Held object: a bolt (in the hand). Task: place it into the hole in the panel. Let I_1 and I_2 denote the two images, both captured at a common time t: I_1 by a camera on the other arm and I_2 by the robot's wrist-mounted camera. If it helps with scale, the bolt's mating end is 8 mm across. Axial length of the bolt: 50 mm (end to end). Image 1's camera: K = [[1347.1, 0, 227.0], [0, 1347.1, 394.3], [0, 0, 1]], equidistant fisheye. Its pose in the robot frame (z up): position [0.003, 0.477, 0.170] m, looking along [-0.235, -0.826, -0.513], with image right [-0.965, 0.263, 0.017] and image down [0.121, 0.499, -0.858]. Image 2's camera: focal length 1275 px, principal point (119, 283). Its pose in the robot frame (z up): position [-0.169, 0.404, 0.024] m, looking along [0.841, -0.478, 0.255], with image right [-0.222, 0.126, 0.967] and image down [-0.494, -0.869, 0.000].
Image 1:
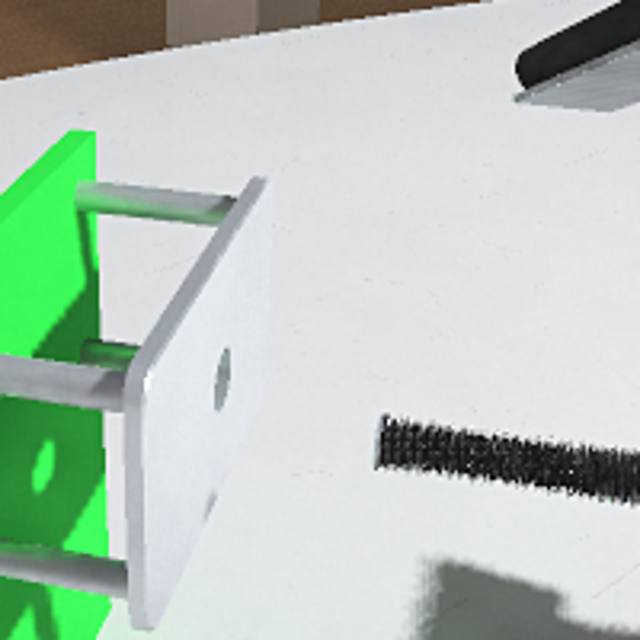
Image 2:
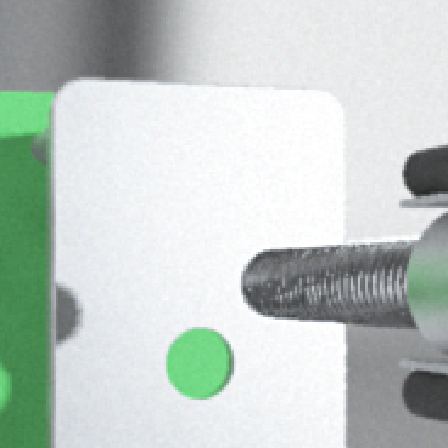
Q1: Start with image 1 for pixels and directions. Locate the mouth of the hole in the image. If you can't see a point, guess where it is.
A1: (222, 380)

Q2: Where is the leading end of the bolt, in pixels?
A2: (377, 440)

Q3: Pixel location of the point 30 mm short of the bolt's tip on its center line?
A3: (603, 474)

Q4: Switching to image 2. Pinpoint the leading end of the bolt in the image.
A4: (272, 283)

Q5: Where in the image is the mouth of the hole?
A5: (200, 363)

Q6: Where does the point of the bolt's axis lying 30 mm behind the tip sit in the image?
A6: (401, 283)

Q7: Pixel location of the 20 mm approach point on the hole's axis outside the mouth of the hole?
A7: (257, 374)

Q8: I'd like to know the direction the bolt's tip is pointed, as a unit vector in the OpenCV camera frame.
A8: [-0.26, 0.00, 0.97]

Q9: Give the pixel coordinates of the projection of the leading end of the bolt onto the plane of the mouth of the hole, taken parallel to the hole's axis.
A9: (203, 283)

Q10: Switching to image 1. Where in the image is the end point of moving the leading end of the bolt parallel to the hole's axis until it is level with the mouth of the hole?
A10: (203, 414)

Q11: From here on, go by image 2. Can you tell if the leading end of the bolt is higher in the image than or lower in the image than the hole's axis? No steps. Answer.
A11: higher

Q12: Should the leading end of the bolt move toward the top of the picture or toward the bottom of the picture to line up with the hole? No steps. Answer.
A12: down
